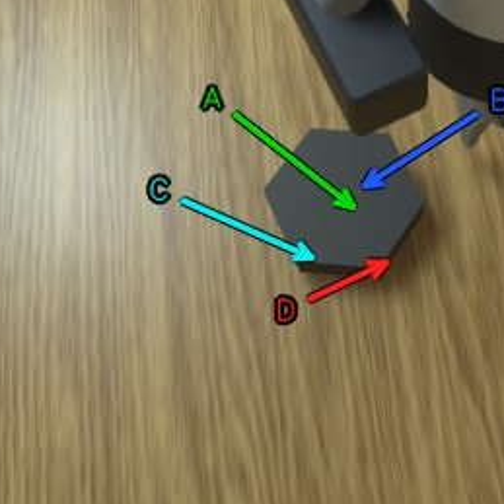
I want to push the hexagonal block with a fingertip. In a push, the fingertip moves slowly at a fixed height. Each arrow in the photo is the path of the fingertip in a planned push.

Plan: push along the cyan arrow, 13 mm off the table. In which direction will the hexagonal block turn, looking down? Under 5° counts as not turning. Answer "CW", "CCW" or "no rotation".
CCW

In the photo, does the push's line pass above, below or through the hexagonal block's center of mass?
Below it

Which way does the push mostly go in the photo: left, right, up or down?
right

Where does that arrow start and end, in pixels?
From (183, 200) to (311, 257)
